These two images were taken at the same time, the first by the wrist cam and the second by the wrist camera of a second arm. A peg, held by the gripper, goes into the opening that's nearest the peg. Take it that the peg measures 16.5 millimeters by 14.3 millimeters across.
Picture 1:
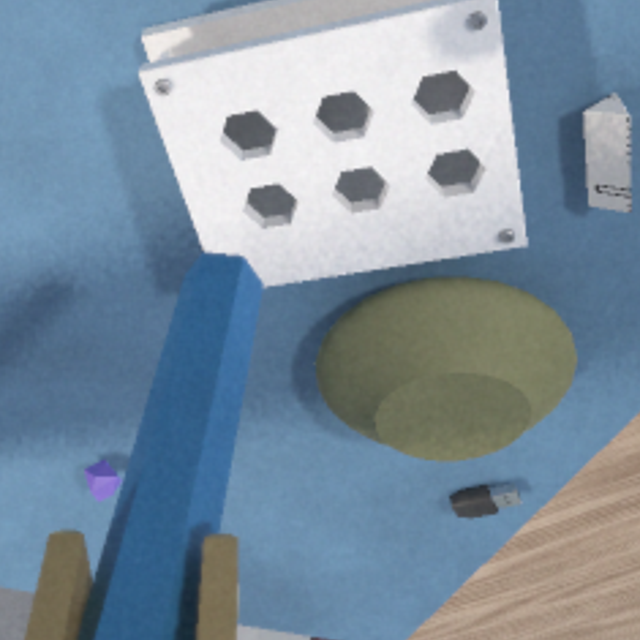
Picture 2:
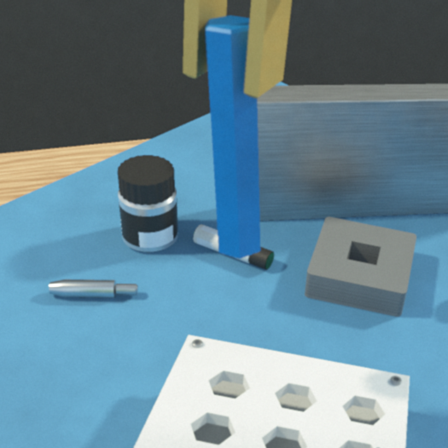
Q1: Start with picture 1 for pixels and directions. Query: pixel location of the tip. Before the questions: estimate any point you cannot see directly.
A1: (224, 276)

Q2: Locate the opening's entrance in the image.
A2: (249, 135)

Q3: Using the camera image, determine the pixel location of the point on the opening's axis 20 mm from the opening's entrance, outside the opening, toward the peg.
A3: (243, 175)

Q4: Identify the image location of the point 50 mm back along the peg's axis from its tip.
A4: (170, 502)

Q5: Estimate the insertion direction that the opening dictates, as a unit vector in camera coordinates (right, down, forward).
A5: [0.07, -0.50, 0.86]

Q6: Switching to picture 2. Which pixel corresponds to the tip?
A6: (239, 247)

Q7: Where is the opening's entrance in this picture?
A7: (229, 384)

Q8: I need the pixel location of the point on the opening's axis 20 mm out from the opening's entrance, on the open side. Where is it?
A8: (231, 344)

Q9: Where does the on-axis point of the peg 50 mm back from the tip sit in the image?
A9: (234, 112)

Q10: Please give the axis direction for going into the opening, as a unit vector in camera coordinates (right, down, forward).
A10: [-0.09, 0.84, 0.53]

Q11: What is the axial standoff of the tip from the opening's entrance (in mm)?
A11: 61.9 mm

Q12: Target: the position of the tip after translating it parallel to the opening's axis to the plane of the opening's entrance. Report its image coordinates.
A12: (230, 380)

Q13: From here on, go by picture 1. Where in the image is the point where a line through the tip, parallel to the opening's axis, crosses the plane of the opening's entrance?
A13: (247, 129)

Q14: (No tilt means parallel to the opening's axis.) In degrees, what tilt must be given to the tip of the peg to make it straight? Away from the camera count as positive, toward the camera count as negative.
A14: +4°

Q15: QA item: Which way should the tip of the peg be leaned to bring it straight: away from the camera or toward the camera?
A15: The tip should be leaned 4° away from the camera.

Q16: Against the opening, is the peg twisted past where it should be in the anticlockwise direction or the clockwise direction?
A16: clockwise

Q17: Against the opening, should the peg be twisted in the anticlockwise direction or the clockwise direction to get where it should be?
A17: anticlockwise

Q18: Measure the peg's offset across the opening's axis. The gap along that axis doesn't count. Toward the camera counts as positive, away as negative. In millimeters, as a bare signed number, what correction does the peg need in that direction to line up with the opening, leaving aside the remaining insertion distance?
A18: -2.0

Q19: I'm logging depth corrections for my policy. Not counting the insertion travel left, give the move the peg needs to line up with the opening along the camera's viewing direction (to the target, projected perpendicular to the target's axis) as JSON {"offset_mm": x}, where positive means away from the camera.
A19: {"offset_mm": 2.0}

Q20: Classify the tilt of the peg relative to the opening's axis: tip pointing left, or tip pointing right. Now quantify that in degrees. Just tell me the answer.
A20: Right, 3 degrees

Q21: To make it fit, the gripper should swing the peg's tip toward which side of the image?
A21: Left

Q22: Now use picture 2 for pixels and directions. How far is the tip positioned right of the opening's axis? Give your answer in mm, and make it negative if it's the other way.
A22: 0.6
